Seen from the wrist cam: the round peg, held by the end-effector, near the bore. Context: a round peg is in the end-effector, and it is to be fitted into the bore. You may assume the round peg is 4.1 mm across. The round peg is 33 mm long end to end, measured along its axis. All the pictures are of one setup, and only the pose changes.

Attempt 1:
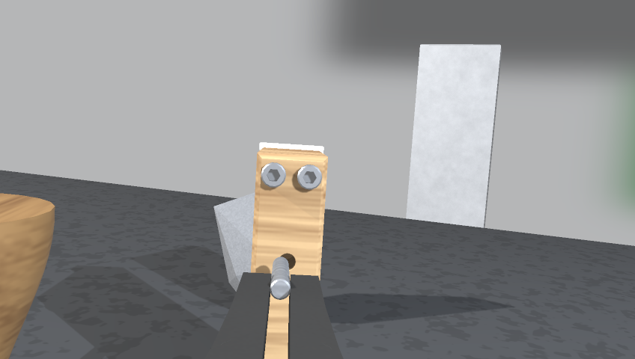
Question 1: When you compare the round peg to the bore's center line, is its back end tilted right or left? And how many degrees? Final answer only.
Right, 1°
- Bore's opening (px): x=287, y=262

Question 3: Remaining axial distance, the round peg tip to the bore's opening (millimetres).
Can't tell exactly when looking along the axis: about 3 to 18 mm. A look from the side would settle it.

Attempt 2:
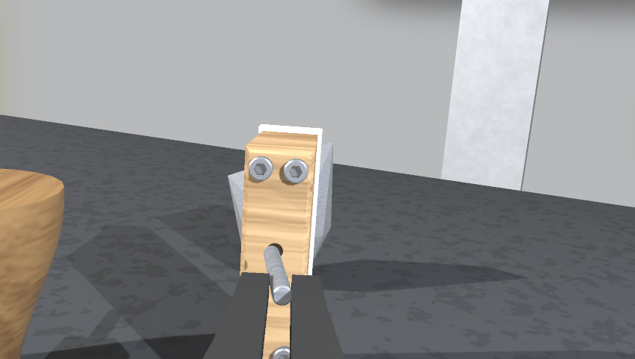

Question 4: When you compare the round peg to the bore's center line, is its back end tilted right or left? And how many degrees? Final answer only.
Right, 8°
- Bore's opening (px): x=274, y=251
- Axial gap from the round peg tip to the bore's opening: 10.9 mm

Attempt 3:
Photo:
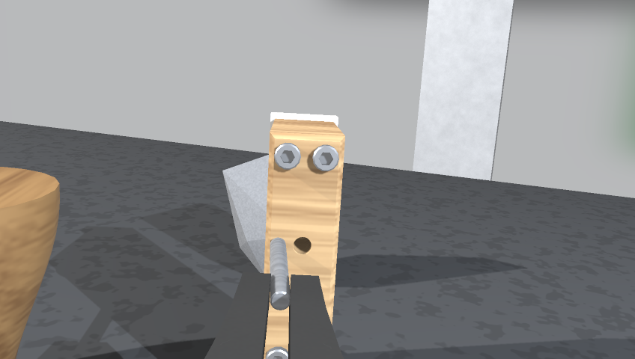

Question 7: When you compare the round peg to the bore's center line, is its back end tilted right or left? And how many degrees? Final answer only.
Right, 3°
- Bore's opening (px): x=302, y=245
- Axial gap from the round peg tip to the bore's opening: 0.2 mm

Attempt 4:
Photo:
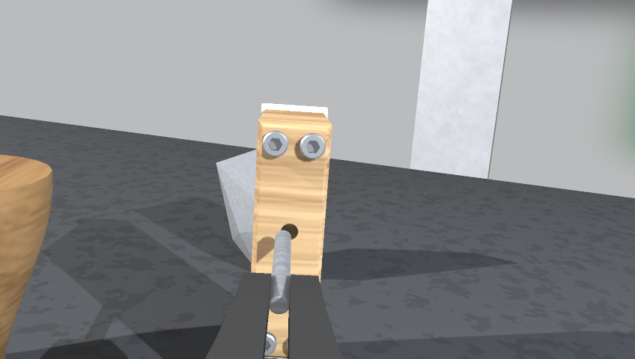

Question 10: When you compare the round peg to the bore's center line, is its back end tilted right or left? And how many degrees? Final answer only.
0°
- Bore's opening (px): x=289, y=232
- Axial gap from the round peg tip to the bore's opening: 4.1 mm

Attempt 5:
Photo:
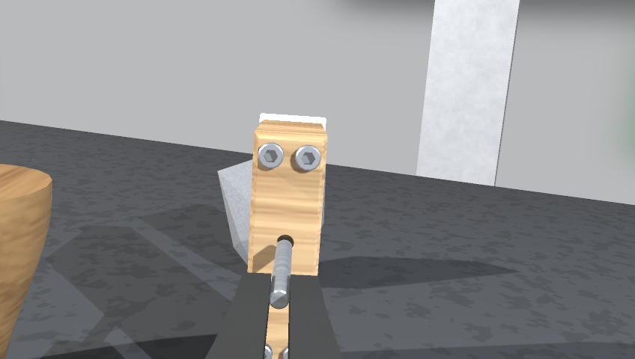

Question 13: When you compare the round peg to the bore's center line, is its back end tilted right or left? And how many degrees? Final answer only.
0°
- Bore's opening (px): x=285, y=243
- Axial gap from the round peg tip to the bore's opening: 3.6 mm

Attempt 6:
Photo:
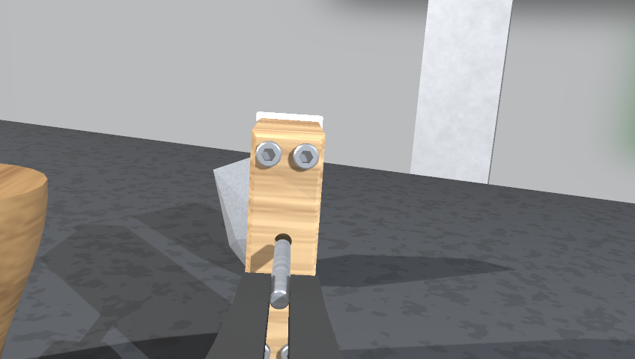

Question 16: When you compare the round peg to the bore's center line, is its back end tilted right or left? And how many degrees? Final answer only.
0°
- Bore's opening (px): x=282, y=242
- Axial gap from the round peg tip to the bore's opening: 3.5 mm

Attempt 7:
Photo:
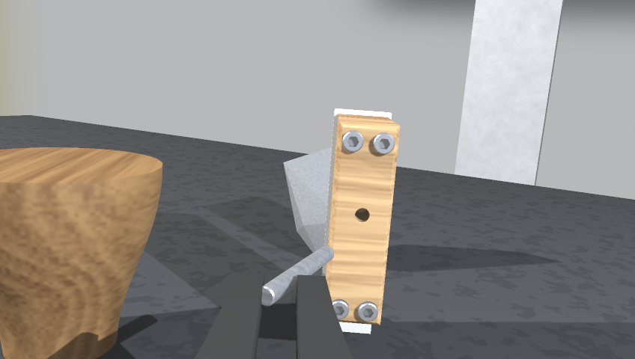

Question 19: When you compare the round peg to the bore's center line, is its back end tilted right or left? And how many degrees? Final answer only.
Left, 21°
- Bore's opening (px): x=362, y=215
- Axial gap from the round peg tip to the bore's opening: 33.1 mm

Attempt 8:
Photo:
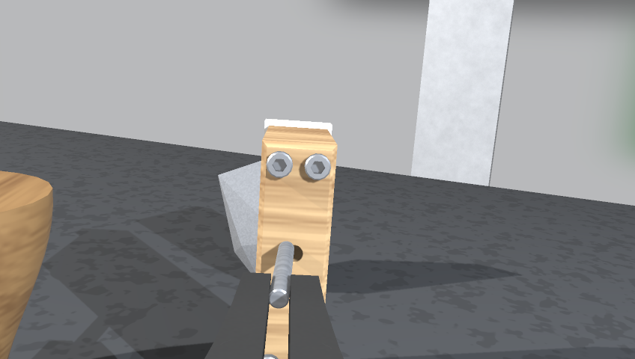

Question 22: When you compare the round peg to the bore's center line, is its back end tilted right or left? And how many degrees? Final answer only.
Left, 2°
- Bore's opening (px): x=293, y=253
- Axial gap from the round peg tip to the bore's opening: 0.2 mm
